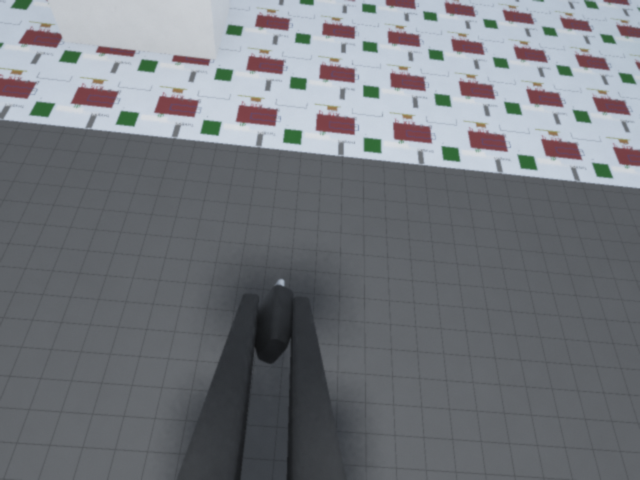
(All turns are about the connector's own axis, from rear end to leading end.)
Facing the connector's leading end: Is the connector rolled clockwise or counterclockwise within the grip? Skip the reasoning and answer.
Counterclockwise

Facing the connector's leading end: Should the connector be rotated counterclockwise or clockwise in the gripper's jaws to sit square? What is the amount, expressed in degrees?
29 degrees clockwise

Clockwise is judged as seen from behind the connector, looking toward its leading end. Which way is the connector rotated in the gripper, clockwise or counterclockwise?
Clockwise
